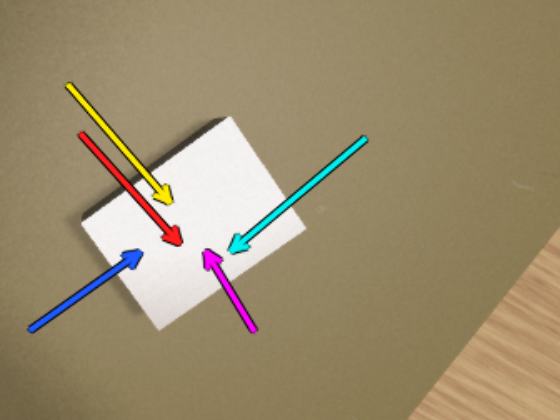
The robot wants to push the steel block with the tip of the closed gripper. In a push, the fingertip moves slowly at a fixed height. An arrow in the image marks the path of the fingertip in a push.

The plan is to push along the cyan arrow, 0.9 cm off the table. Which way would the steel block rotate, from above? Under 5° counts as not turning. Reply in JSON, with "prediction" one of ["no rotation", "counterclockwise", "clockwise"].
{"prediction": "clockwise"}
